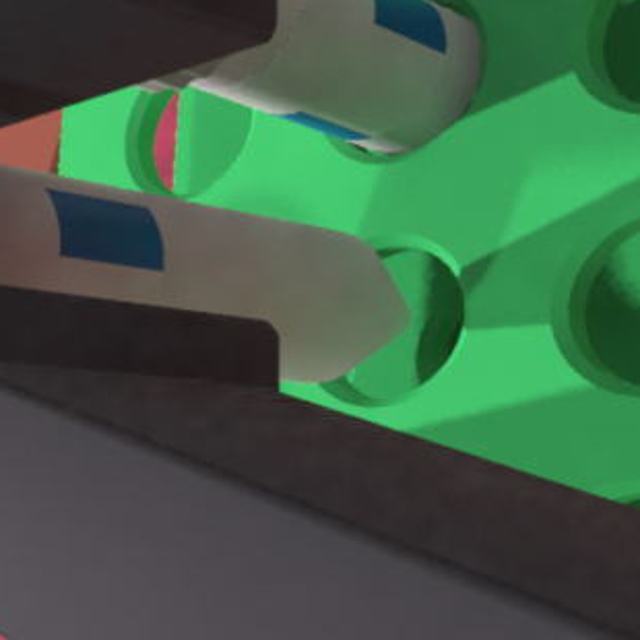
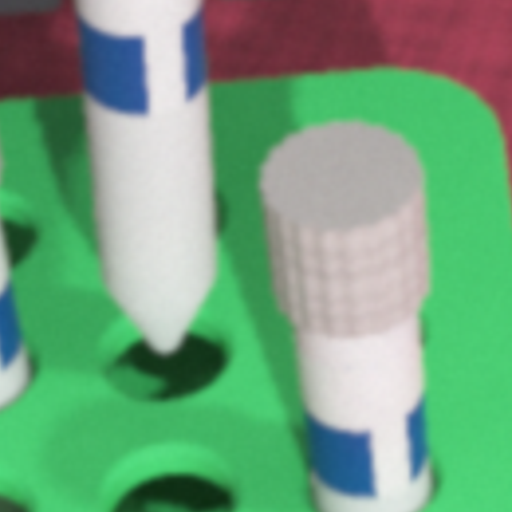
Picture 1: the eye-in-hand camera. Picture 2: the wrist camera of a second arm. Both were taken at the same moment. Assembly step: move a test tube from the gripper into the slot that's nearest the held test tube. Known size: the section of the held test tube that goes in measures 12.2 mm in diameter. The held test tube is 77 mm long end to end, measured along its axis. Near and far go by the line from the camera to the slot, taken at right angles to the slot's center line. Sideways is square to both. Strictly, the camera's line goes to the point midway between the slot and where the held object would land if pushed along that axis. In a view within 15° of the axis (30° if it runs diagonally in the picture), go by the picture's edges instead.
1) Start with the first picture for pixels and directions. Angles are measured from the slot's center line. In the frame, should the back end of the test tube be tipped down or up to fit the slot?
up

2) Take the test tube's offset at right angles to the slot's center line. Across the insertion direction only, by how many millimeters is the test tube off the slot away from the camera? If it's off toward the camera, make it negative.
-1 mm

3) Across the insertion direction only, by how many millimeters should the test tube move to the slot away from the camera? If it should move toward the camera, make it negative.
+1 mm

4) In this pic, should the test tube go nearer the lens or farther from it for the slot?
Farther
